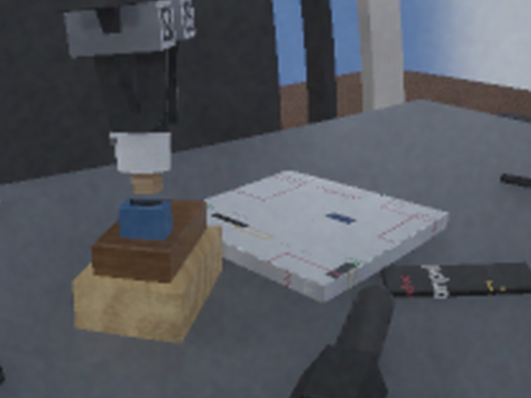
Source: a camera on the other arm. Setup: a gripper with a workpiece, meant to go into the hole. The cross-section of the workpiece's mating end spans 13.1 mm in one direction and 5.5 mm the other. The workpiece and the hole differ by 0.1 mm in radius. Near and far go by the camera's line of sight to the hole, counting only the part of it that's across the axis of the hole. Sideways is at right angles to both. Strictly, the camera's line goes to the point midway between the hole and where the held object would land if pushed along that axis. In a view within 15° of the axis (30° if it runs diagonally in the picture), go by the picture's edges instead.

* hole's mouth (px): (144, 203)
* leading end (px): (145, 191)
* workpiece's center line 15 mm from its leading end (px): (143, 155)
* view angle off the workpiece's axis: 72°
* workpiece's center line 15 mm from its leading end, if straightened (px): (143, 155)
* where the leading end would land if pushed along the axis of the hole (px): (146, 201)
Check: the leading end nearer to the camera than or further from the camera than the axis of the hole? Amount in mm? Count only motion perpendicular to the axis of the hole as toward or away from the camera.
Unclear from this view: probably between 0.0 mm and 13.0 mm further. I'd look again from closer, or from another side.
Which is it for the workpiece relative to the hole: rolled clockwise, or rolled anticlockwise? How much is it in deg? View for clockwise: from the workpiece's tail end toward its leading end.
Hard to tell from this view: somewhere between 24° clockwise and 14° anticlockwise. A closer look or another angle would help.
